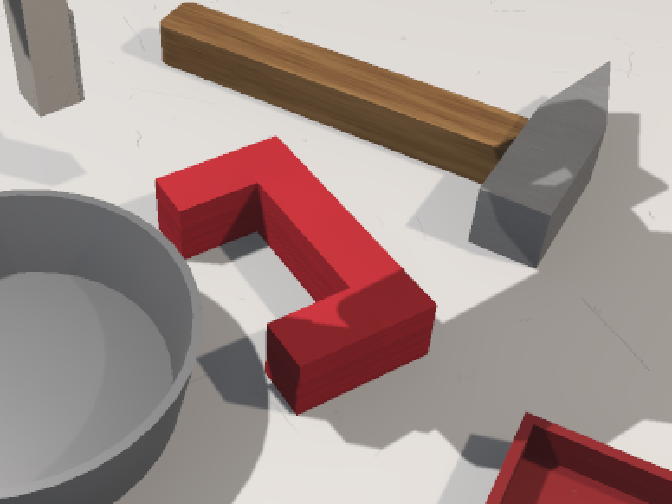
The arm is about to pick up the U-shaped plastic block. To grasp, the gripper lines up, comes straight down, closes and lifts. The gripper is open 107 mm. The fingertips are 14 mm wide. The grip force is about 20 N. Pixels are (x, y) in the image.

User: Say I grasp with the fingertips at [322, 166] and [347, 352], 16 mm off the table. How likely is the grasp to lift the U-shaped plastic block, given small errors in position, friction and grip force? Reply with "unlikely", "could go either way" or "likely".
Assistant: unlikely
